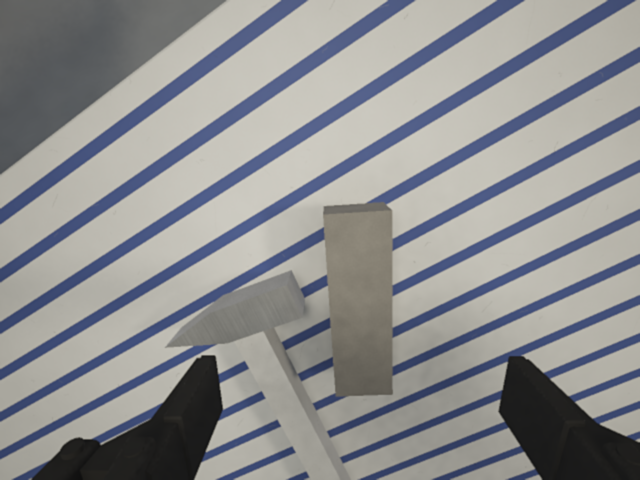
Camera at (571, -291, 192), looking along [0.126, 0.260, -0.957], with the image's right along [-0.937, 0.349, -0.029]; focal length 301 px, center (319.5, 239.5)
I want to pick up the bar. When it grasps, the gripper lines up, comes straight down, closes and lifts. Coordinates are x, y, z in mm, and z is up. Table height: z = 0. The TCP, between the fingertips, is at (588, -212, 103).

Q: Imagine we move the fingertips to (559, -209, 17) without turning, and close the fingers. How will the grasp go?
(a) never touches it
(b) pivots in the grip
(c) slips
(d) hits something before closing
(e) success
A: e
